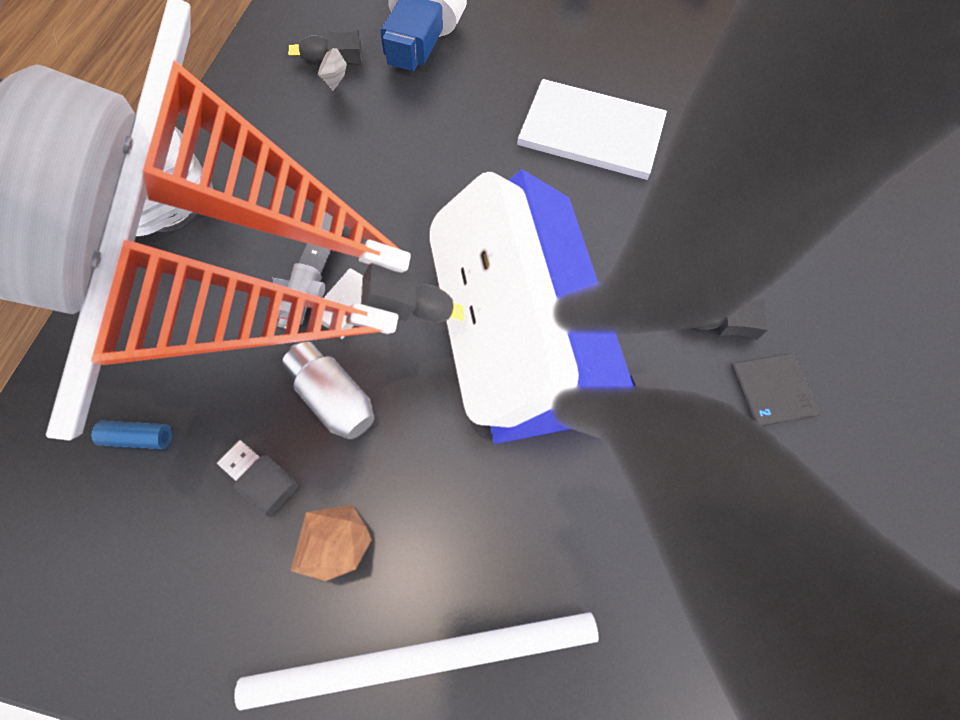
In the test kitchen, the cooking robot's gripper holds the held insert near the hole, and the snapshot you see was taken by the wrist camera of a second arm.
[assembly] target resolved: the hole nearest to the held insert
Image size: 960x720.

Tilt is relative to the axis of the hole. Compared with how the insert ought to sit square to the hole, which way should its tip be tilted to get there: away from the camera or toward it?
Away from the camera
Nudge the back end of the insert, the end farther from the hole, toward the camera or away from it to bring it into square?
Toward the camera
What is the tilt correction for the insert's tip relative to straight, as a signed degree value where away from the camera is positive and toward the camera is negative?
+18°
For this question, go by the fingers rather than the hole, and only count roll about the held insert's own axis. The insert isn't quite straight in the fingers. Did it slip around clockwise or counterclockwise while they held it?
It slipped around counterclockwise, 29 degrees.
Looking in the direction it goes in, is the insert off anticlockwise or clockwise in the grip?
anticlockwise
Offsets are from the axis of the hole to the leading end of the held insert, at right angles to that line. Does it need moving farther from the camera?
Yes.
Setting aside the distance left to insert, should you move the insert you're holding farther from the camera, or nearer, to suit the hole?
Farther
